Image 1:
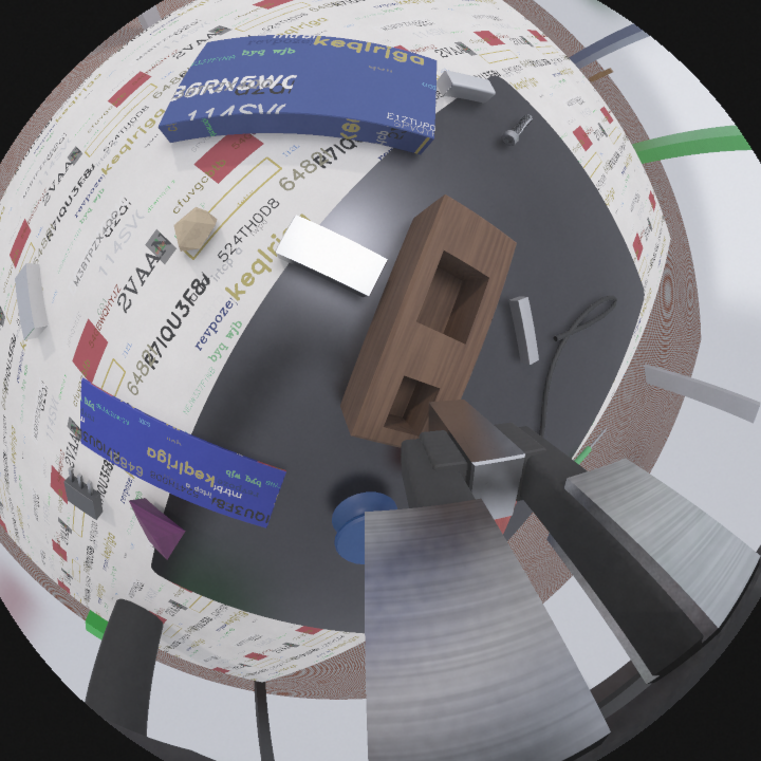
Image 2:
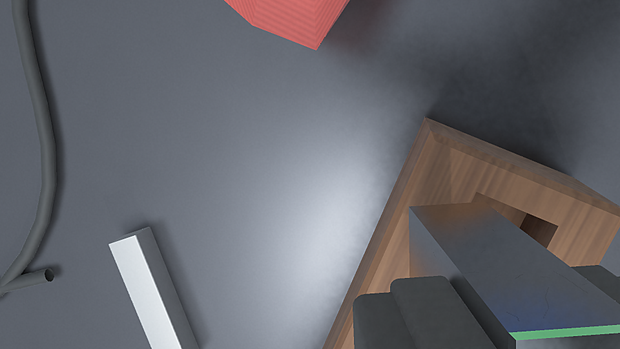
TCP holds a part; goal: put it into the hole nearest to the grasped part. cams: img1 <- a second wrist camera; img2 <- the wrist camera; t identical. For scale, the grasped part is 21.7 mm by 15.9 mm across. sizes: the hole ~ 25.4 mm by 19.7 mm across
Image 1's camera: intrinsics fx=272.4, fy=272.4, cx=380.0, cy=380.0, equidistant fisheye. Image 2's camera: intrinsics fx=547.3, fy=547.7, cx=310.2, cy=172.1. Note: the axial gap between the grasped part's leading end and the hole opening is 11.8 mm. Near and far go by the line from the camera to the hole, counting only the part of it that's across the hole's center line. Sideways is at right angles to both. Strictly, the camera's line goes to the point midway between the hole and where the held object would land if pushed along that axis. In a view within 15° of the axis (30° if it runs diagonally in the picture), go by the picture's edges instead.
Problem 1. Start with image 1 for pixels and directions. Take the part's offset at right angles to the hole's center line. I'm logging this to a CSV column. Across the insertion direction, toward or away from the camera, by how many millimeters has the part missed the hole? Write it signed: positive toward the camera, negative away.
-11.7
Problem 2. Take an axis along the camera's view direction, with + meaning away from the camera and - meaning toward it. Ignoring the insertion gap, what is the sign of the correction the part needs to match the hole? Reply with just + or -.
-
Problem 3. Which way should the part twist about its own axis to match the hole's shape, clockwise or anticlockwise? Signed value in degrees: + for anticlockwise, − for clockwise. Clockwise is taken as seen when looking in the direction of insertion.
-24
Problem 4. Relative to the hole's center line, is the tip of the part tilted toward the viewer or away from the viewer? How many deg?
11° away
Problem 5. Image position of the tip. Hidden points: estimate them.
(445, 423)
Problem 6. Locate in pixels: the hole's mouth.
(412, 407)
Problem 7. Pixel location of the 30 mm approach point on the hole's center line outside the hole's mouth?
(441, 434)
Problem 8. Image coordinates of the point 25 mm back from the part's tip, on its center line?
(463, 448)
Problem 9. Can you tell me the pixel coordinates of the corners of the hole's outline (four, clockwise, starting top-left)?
(404, 375), (440, 388), (419, 436), (383, 427)
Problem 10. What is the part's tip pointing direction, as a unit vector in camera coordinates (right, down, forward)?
[-0.04, -0.22, 0.98]
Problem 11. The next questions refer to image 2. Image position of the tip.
(445, 251)
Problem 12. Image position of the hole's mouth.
(492, 257)
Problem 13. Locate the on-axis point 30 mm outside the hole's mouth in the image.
(518, 312)
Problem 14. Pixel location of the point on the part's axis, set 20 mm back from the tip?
(477, 292)
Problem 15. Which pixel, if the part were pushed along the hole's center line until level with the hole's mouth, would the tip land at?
(442, 235)
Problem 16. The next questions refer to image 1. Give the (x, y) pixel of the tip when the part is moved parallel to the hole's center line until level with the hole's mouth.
(434, 414)
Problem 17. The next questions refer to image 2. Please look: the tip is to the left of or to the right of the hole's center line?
Left
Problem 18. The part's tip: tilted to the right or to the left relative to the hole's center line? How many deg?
11° left
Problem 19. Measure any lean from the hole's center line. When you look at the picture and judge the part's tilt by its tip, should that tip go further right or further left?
The tip should go further right.
